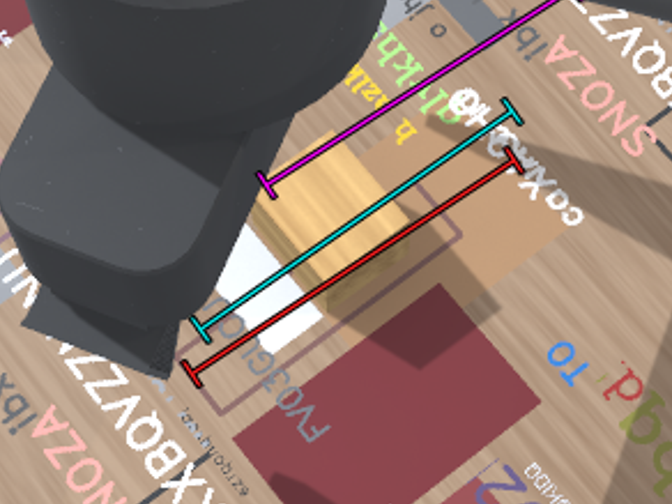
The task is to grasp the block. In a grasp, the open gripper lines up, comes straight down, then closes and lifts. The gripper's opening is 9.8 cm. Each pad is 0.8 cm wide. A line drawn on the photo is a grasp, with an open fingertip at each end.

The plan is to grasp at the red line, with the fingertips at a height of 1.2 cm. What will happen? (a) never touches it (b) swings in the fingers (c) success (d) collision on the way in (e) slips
c
